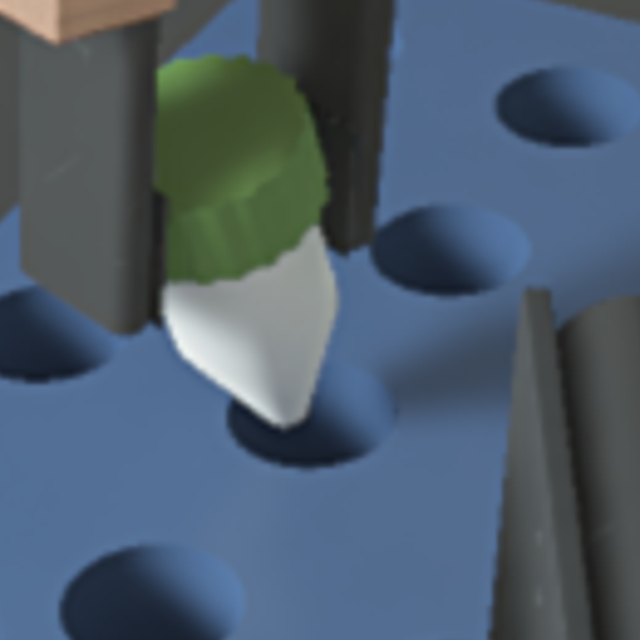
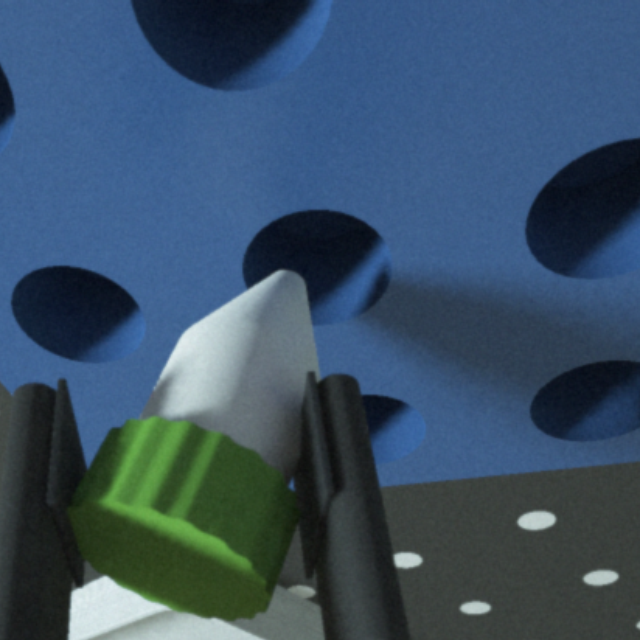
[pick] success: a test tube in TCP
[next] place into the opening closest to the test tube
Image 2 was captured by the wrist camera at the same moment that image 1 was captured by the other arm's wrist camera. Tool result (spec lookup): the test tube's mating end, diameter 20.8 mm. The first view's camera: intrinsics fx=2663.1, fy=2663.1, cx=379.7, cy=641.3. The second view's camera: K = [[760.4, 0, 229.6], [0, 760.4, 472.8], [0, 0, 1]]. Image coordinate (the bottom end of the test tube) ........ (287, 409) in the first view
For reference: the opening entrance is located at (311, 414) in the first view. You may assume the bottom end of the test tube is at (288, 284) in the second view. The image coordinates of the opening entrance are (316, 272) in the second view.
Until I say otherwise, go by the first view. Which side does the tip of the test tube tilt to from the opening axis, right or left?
right

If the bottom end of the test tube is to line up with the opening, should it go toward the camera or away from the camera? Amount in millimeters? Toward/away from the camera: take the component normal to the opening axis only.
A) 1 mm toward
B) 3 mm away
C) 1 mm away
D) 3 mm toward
B

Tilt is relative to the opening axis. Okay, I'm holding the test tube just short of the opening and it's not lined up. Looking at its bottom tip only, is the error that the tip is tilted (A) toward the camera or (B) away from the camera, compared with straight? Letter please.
B
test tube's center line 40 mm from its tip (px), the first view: (214, 188)
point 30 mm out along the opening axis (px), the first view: (302, 221)
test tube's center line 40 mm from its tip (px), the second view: (191, 503)
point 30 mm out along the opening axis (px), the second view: (309, 431)
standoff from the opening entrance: 3 mm
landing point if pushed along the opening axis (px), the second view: (289, 270)
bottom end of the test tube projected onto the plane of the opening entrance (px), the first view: (288, 427)

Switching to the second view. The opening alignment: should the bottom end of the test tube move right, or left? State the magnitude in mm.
right, 4 mm

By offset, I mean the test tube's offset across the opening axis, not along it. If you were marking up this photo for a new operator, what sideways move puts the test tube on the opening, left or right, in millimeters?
Right, 4 mm
